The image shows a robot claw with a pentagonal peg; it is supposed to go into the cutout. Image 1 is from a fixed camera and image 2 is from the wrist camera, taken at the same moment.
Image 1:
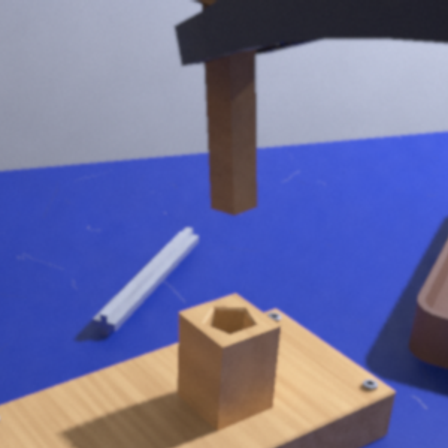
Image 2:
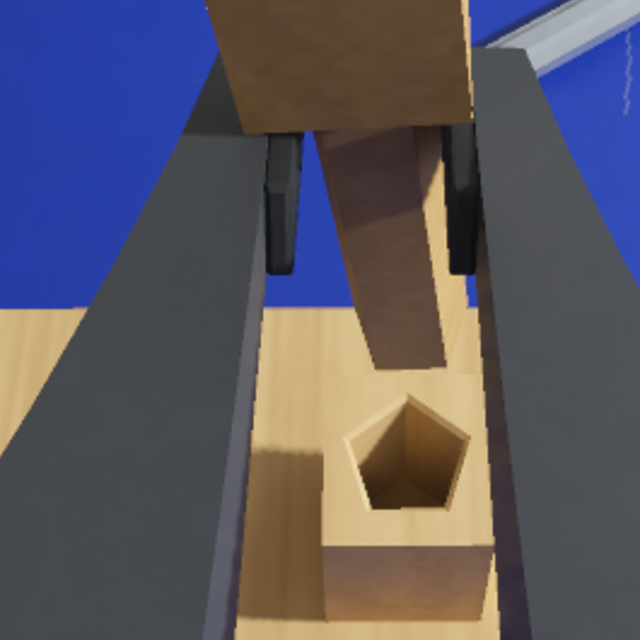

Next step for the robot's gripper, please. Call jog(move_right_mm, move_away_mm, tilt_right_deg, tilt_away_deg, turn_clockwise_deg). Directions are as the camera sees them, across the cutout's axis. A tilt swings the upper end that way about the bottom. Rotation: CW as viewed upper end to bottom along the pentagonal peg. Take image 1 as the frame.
jog(0.7, -0.3, 5, 4, 0)

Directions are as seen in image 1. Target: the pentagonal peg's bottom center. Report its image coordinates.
(233, 204)

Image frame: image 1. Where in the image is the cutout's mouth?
(229, 319)

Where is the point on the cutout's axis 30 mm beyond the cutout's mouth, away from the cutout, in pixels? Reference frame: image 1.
(236, 215)

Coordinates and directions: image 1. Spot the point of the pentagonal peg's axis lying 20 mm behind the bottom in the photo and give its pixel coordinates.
(231, 126)

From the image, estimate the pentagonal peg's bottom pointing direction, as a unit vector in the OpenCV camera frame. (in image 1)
[0.04, 0.79, 0.61]

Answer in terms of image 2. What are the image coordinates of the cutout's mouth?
(407, 457)

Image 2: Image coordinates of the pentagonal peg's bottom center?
(411, 323)

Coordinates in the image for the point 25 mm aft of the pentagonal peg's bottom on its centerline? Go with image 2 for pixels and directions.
(388, 197)

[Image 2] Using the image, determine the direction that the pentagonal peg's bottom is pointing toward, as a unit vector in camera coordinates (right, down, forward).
[0.08, 0.64, 0.76]

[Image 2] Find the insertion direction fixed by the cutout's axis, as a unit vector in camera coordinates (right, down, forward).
[-0.03, 0.65, 0.76]

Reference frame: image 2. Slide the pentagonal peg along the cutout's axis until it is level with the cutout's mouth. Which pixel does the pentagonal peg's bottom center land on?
(404, 451)

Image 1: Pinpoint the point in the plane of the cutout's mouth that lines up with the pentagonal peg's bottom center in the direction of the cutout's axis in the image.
(227, 318)
